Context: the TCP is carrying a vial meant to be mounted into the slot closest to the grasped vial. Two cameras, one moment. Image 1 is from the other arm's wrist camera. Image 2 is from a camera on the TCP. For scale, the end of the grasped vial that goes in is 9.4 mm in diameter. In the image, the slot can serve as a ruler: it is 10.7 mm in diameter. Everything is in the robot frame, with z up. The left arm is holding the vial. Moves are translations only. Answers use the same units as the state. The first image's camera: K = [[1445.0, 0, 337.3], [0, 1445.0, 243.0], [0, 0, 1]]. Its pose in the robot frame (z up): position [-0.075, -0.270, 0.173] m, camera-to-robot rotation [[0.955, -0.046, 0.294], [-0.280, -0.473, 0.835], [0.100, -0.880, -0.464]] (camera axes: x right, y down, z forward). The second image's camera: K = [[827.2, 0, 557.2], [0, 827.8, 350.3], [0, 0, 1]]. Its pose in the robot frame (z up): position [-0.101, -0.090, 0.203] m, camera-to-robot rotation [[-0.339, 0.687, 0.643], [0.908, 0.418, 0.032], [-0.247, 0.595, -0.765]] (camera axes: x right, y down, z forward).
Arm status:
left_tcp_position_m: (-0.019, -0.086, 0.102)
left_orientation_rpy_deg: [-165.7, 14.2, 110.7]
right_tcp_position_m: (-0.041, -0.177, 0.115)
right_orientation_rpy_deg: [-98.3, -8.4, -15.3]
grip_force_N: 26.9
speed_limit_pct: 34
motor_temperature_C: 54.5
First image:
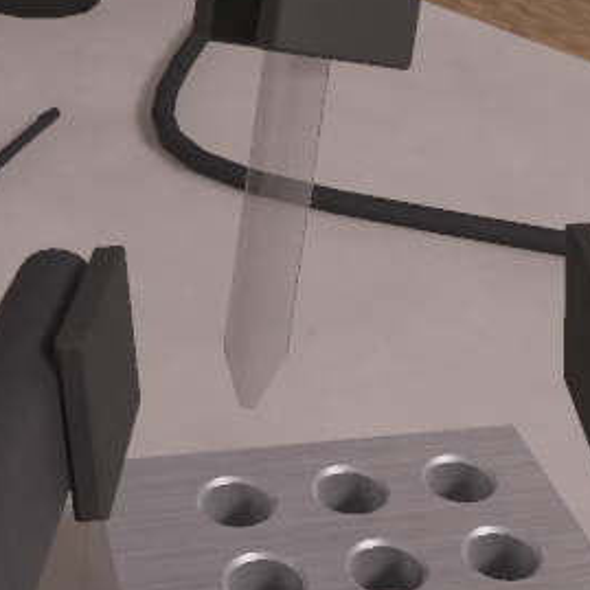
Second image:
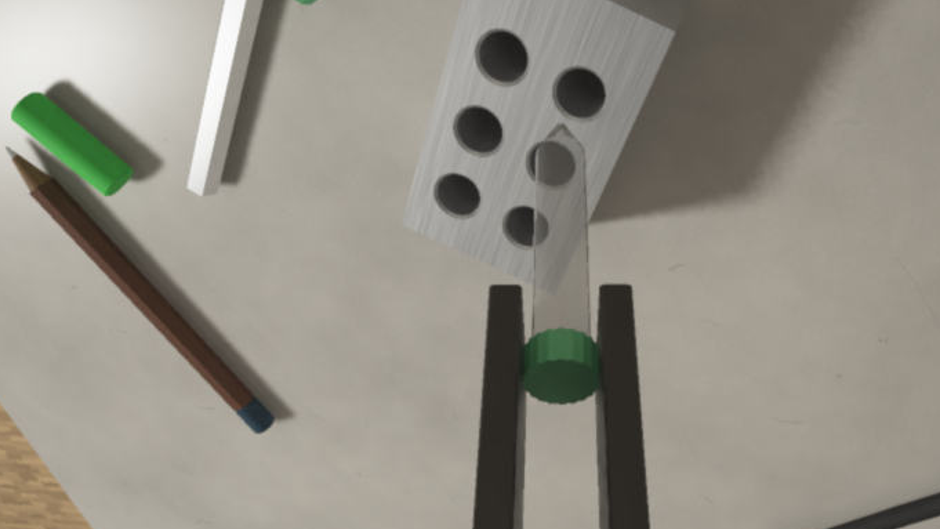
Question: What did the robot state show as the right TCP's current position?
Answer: (-0.041, -0.177, 0.115)
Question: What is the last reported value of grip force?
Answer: 26.9 N
